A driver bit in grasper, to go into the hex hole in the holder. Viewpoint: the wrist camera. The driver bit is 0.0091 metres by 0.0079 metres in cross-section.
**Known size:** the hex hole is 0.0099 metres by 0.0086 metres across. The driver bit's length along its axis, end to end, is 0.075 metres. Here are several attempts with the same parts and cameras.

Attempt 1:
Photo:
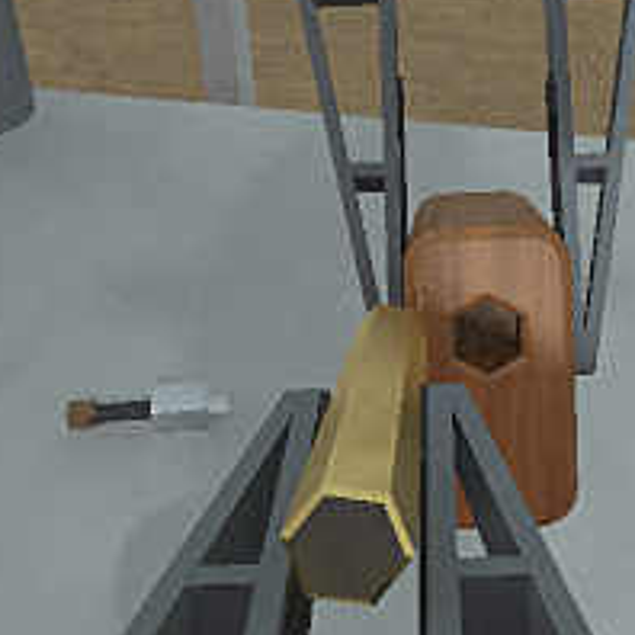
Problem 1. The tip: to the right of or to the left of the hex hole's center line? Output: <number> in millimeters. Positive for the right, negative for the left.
-12
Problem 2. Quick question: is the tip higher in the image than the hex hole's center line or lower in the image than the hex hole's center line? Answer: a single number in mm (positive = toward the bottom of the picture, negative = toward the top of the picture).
0
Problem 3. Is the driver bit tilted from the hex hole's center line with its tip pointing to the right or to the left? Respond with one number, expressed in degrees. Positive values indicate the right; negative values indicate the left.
0
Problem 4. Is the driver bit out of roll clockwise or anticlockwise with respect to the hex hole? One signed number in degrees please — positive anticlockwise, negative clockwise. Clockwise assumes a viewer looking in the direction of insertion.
20
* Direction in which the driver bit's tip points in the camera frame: [0.02, -0.12, 0.99]
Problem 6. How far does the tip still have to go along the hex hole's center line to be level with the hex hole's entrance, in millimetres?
Hard to tell from nearly end-on: about 0 to 14 mm. A look from the side would help.

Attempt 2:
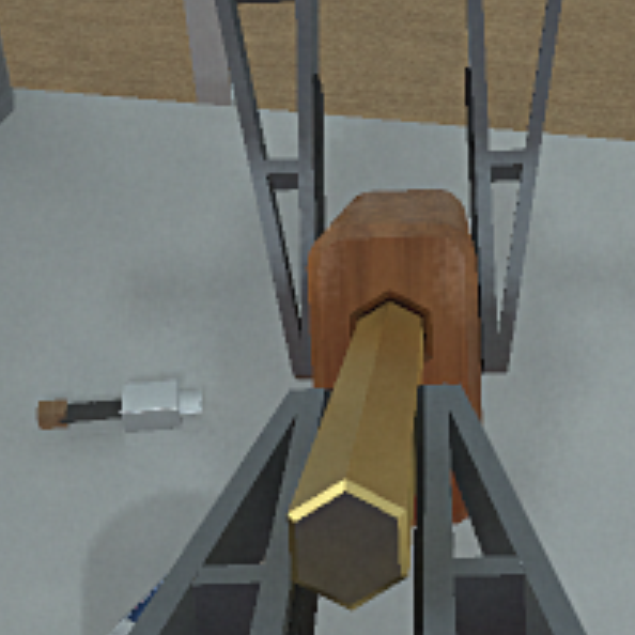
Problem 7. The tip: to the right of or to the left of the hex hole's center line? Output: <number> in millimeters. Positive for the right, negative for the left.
0
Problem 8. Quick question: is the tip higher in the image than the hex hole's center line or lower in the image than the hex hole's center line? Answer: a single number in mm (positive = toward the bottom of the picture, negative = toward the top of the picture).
0
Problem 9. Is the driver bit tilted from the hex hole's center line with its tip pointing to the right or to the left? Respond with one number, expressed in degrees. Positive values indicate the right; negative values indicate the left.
0
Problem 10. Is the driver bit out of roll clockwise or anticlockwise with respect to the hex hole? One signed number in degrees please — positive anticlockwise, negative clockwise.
0
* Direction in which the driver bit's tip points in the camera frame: [0.02, -0.12, 0.99]
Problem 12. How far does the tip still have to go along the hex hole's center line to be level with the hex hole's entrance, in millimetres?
Hard to tell from nearly end-on: about 0 to 13 mm. A look from the side would help.

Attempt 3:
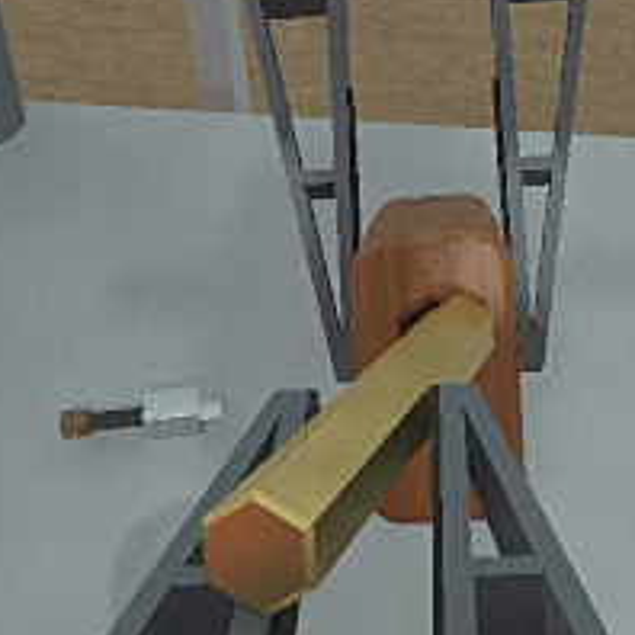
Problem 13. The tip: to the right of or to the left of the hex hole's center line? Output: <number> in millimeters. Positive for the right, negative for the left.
4
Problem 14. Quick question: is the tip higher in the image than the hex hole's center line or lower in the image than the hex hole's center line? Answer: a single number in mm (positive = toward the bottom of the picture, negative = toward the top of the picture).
-2
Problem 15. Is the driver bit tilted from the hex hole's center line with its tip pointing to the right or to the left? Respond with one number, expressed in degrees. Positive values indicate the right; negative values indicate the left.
12
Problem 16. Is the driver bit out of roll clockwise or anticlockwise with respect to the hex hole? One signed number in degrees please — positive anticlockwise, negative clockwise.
-1
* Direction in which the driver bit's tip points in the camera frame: [0.22, -0.14, 0.97]
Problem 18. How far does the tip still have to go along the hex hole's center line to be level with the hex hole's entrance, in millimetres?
Hard to tell from nearly end-on: about 3 to 20 mm. A look from the side would help.

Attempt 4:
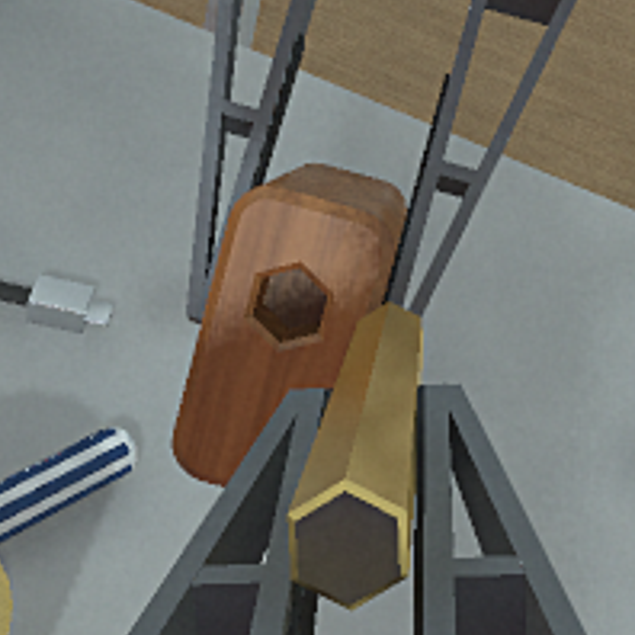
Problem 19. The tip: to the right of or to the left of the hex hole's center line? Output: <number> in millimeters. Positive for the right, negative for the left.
13
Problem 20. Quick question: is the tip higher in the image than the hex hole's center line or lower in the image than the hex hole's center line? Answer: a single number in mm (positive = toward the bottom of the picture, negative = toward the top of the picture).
4
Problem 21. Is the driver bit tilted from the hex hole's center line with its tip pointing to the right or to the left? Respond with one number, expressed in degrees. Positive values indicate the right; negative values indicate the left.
0
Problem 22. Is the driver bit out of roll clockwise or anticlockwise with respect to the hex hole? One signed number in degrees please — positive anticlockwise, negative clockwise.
18
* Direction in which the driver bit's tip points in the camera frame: [0.02, -0.12, 0.99]
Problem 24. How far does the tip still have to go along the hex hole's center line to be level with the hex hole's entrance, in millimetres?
Hard to tell from nearly end-on: about 0 to 13 mm. A look from the side would help.

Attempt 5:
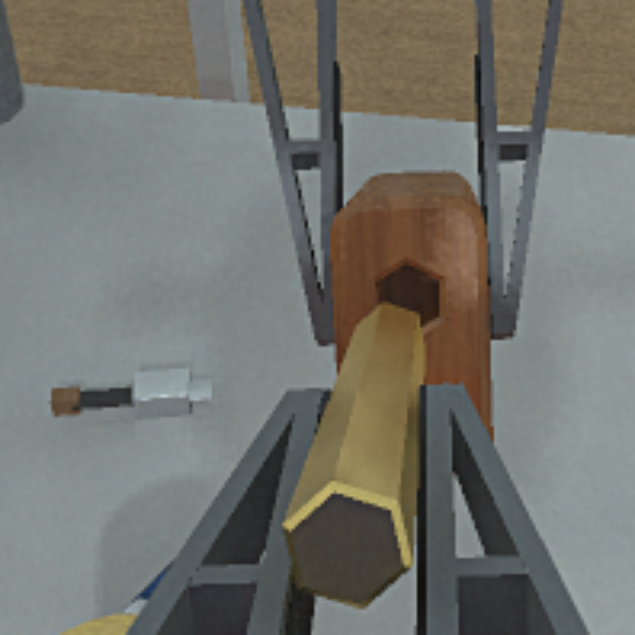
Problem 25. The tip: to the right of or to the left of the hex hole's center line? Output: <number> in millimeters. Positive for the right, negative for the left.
-2
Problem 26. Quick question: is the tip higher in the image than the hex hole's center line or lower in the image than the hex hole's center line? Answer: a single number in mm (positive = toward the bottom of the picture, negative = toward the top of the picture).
2
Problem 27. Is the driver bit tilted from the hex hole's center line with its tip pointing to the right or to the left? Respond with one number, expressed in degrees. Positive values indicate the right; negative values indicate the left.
0
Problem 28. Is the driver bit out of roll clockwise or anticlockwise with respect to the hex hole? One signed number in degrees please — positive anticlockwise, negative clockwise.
10
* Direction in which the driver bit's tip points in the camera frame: [0.02, -0.12, 0.99]
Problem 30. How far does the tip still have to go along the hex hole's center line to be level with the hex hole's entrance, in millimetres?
Hard to tell from nearly end-on: about 10 to 28 mm. A look from the side would help.

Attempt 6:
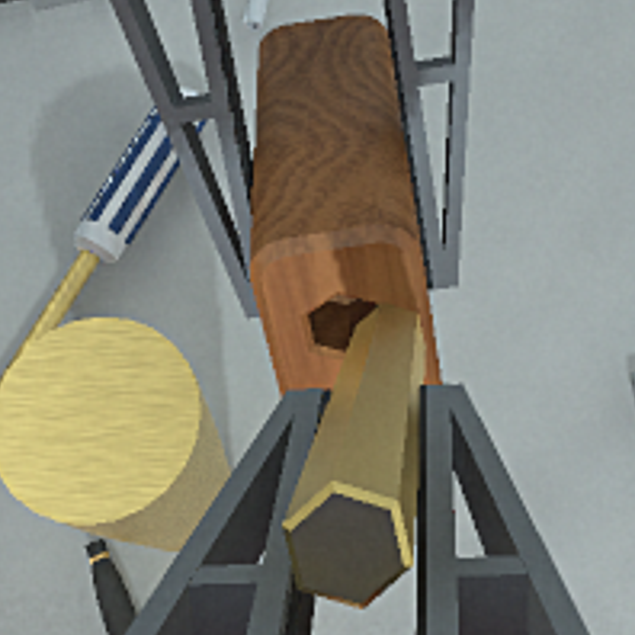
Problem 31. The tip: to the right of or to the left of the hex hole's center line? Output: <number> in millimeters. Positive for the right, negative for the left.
6
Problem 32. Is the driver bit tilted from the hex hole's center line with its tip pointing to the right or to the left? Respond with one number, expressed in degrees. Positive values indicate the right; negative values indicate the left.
4
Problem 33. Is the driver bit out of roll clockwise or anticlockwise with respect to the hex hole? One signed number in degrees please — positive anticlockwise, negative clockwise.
4
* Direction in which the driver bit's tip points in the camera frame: [0.02, -0.12, 0.99]
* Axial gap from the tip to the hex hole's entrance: 2 mm

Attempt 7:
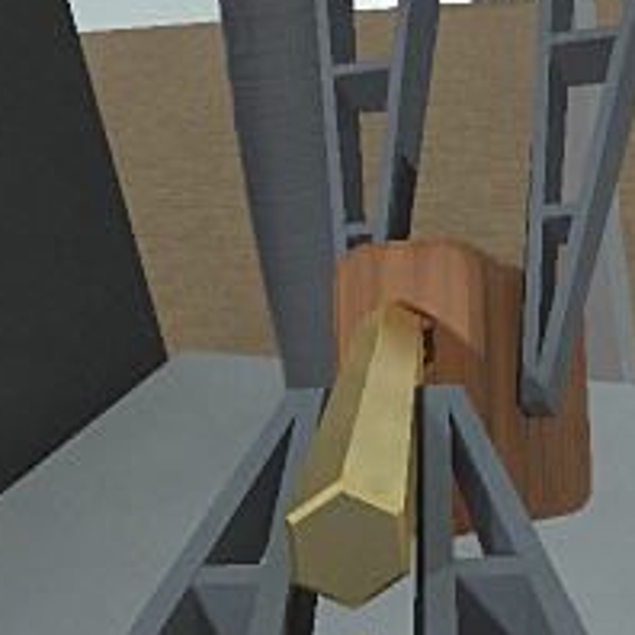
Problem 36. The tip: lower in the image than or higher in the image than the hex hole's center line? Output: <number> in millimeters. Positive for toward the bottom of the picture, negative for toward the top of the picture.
0
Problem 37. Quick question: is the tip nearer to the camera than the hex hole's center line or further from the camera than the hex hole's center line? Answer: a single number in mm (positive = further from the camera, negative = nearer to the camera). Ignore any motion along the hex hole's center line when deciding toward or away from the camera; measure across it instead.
-2
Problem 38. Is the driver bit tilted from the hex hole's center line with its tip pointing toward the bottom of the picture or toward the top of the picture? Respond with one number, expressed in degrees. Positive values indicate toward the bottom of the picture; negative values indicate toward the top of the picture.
-11
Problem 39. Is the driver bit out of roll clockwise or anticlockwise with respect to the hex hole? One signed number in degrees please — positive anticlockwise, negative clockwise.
1
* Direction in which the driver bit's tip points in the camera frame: [0.02, -0.12, 0.99]
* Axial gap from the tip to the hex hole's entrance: 9 mm

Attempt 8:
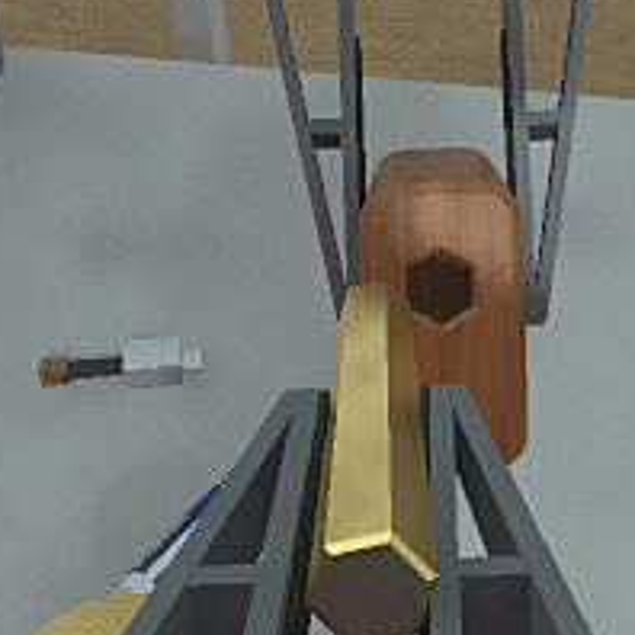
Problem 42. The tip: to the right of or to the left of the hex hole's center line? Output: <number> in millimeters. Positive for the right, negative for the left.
-8
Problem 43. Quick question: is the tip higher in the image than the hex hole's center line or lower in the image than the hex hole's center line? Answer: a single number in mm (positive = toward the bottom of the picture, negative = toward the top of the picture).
1
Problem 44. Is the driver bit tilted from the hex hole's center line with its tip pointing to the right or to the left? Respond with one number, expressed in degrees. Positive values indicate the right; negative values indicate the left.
-2
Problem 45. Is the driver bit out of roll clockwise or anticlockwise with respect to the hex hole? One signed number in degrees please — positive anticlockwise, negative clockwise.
-19
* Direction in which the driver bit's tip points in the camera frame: [-0.03, -0.20, 0.98]
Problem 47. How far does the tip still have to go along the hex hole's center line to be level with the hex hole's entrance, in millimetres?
Hard to tell from nearly end-on: about 3 to 21 mm. A look from the side would help.
